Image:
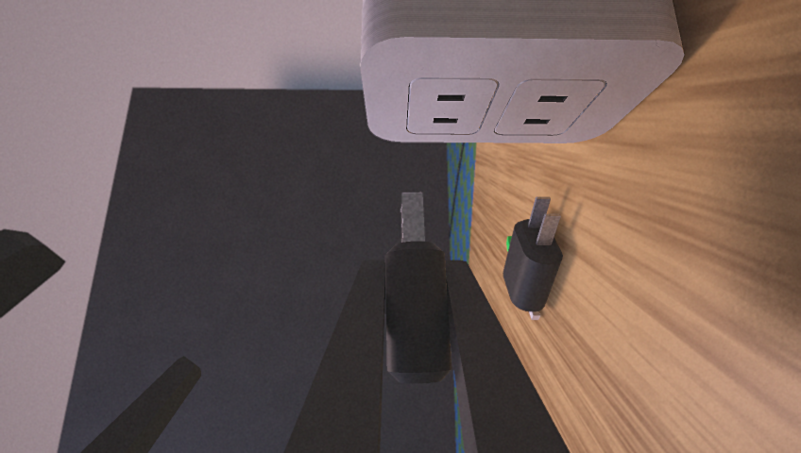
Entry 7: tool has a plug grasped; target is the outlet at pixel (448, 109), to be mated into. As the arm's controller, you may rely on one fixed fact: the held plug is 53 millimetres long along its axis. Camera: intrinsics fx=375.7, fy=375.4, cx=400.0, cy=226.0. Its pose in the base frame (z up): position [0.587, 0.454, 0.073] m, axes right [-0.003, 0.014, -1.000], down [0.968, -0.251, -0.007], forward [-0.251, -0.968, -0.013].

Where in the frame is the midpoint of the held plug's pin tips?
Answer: [411, 200]
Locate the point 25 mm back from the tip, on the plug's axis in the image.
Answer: [414, 278]
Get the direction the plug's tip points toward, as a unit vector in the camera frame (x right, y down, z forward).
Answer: [-0.03, -0.96, 0.27]
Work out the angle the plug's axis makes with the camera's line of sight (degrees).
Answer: 70
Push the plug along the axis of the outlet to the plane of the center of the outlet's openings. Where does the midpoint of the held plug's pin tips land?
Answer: [410, 127]
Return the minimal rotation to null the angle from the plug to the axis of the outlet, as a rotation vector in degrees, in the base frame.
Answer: [0, -2, -1]
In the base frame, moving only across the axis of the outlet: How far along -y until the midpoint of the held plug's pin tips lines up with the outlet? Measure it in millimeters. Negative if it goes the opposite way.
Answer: -10.9
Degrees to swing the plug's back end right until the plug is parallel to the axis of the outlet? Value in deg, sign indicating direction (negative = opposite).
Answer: -2
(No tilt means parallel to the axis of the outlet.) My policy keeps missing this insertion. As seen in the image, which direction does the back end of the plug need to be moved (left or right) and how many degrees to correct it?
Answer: Left, 2 degrees
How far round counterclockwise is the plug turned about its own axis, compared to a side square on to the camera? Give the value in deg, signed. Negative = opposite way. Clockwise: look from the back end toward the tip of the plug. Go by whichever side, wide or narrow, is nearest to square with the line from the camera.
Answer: -3
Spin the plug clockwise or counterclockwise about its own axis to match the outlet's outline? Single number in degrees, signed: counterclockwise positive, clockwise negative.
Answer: 0
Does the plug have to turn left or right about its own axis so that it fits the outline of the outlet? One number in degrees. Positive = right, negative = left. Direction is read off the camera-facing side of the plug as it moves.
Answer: 0
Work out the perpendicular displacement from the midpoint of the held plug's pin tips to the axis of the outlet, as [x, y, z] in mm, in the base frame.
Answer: [0.0, 10.9, -11.0]
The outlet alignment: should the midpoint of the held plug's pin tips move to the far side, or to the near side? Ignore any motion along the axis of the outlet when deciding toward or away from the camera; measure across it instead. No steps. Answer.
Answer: near side
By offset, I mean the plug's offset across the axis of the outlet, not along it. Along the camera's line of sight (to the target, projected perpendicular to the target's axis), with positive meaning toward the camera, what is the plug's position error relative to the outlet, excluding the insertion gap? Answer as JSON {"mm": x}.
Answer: {"mm": -9.8}
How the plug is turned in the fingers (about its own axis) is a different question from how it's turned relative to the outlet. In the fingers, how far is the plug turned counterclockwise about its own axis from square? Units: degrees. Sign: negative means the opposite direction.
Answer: 0
